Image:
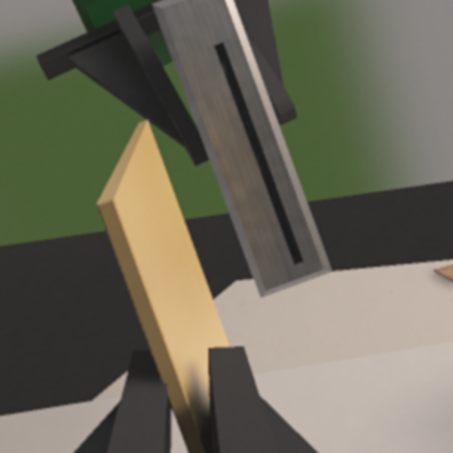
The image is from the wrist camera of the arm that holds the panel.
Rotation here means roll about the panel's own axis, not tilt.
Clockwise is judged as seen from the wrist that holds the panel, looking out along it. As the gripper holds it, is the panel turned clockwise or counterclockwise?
Counterclockwise

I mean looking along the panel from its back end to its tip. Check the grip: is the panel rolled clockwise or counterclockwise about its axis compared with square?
Counterclockwise

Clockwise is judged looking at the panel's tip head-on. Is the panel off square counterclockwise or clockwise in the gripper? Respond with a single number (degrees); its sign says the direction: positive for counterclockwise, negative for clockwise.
-18

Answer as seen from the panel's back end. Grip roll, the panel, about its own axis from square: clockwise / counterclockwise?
Counterclockwise
